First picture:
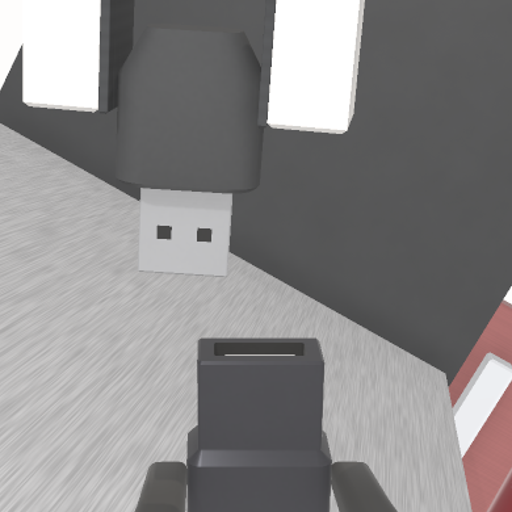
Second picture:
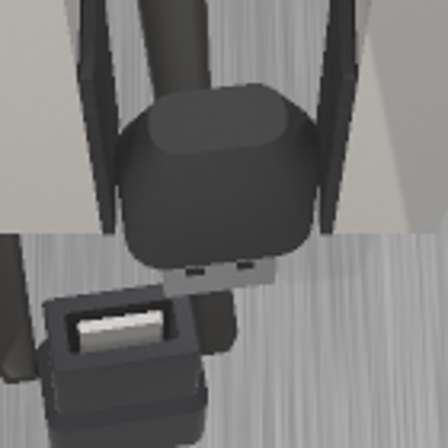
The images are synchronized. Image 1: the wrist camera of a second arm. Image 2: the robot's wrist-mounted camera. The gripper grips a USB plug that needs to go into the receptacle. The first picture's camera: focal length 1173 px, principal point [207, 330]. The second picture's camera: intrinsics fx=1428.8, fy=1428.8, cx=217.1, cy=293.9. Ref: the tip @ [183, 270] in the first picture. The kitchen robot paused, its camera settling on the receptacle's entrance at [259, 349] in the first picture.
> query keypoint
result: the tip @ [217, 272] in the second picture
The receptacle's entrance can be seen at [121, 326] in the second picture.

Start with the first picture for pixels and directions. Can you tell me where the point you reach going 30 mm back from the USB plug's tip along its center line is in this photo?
[194, 42]
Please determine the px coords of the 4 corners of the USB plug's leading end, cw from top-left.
[140, 262], [227, 268], [227, 278], [137, 272]
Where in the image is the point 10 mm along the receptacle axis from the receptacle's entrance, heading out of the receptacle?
[260, 280]
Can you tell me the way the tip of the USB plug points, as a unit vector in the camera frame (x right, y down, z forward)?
[-0.06, 0.94, 0.35]
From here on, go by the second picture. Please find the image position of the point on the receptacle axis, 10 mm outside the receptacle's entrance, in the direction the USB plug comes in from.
[121, 289]
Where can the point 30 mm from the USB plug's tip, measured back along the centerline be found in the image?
[217, 129]
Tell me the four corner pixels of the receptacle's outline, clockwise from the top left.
[63, 313], [172, 298], [179, 338], [69, 355]
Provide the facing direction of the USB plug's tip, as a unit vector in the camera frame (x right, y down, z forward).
[0.00, 0.41, 0.91]
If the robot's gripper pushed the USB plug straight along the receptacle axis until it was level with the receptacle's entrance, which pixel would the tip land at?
[212, 315]
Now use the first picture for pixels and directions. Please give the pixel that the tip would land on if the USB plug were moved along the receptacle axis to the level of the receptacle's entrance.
[183, 348]
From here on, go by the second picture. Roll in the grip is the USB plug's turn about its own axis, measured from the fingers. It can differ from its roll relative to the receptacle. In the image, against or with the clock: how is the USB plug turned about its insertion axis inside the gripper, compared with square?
against the clock
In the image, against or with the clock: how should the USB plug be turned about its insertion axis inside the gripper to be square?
with the clock
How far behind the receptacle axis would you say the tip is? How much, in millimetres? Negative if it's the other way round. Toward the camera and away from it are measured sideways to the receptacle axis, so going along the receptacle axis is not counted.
2.0
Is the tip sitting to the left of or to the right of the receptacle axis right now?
right
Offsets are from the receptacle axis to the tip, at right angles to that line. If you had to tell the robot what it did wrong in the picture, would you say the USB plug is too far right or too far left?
I'd say it's too far right.
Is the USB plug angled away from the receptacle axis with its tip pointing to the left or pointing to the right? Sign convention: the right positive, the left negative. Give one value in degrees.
3
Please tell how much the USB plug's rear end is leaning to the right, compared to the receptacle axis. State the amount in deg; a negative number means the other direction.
-3
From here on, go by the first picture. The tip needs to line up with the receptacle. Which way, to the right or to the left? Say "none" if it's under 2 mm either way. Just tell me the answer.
right
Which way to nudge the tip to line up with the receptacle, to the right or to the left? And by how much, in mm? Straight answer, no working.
right, 10.5 mm
